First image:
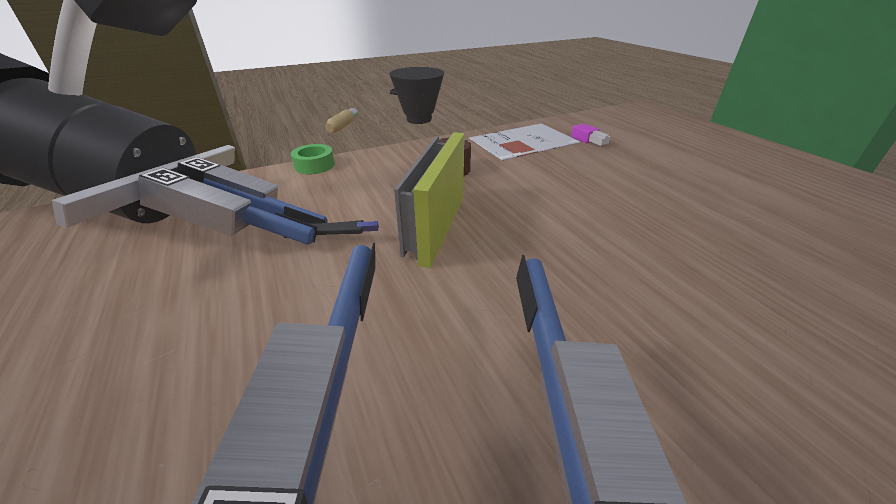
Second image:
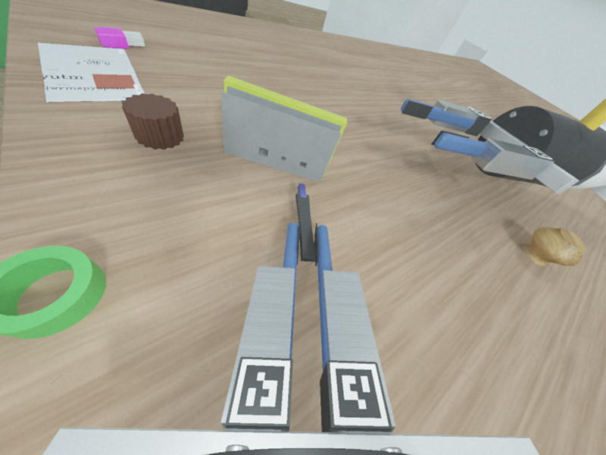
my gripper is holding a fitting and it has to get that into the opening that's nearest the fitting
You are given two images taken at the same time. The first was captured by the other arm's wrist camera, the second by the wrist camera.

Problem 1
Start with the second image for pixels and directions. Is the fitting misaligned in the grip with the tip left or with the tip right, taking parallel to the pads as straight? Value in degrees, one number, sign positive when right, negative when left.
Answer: -8

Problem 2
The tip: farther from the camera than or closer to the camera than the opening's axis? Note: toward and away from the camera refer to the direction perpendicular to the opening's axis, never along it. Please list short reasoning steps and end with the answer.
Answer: The second image: tip at (301, 185), opening at (302, 164)
The first image: tip at (378, 225), opening at (409, 224)
Let g be the gap along the axis, d the offset away from the second image's camera, and s the offset to the right in the second image
s ≈ 2.3 mm
In the second image it looks 14.4 mm out along the axis: 0.61 g + 0.79 d - 0.01 s = 14.4
In the first image it looks 19.0 mm out along the axis: 0.95 g - 0.16 d + 0.27 s = 19.0
Solving: g = 19.8 mm, d = 2.9 mm
=> farther

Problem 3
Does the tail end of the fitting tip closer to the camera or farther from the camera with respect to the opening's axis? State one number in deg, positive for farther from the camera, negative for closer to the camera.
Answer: 4
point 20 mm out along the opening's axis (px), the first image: (378, 220)
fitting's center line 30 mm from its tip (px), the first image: (330, 228)
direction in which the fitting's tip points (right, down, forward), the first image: [1.00, -0.05, -0.03]
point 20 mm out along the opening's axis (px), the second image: (298, 181)
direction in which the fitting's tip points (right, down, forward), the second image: [-0.10, -0.85, 0.51]
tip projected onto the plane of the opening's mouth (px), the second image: (305, 168)
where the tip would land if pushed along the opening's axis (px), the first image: (408, 230)

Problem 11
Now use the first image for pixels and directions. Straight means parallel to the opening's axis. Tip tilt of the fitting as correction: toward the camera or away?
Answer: As correction, the tip should be tilted 10° toward the camera.

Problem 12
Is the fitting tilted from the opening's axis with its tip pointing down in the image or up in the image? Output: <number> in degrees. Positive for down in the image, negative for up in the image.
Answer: -11

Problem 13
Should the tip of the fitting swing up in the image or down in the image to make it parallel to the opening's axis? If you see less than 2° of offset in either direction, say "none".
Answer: down
